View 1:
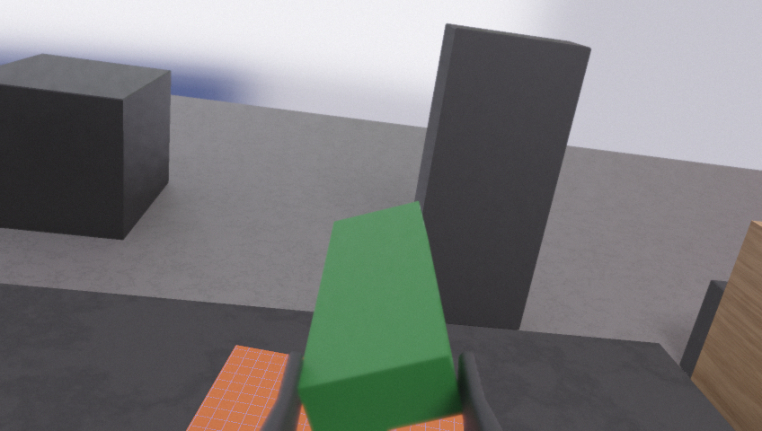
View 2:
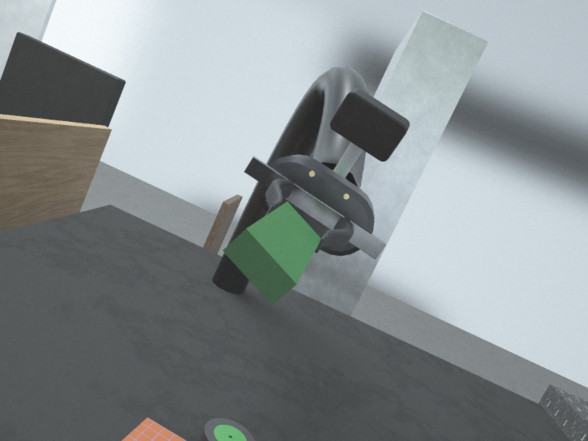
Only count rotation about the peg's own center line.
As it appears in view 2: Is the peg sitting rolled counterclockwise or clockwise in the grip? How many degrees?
14° clockwise
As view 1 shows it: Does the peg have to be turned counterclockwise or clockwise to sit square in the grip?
Clockwise
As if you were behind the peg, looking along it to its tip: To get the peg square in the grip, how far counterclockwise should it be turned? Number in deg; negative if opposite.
-14
